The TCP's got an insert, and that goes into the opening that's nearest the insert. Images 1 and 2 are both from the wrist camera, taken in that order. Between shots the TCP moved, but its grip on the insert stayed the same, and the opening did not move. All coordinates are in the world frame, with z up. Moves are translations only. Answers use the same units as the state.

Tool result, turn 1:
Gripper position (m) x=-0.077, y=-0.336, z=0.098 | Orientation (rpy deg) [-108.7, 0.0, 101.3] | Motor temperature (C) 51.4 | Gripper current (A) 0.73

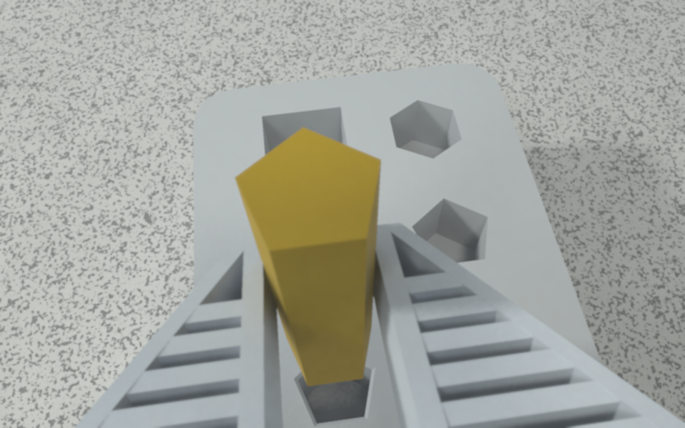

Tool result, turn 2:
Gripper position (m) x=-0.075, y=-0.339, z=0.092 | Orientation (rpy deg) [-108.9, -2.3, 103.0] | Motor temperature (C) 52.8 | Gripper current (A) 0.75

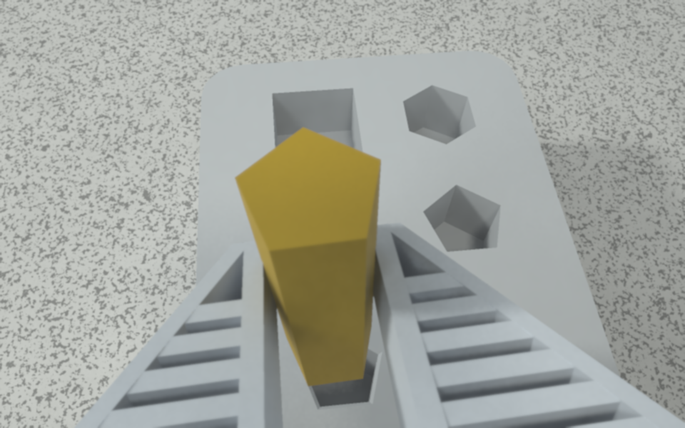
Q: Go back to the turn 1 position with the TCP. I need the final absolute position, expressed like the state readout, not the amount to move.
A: x=-0.077, y=-0.336, z=0.098
